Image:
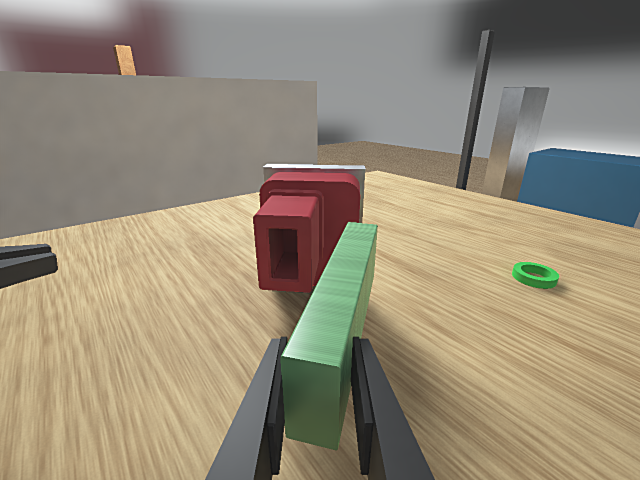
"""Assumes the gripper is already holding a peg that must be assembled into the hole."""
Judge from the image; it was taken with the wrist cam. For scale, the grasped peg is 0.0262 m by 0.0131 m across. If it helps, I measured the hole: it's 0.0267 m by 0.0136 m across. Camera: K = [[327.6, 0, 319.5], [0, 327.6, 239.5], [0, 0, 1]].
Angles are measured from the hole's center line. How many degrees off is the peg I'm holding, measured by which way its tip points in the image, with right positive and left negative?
8°

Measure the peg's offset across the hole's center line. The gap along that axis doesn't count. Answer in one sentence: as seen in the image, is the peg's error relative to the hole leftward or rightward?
Its error is rightward.

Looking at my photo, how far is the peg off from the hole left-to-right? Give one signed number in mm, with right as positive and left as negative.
+34.5 mm

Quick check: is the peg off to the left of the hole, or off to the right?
It's off to the right.

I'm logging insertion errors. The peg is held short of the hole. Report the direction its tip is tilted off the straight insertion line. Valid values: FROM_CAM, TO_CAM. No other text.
TO_CAM

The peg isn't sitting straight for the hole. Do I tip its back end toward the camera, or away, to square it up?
Toward

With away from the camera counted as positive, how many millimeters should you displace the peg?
13.1 mm
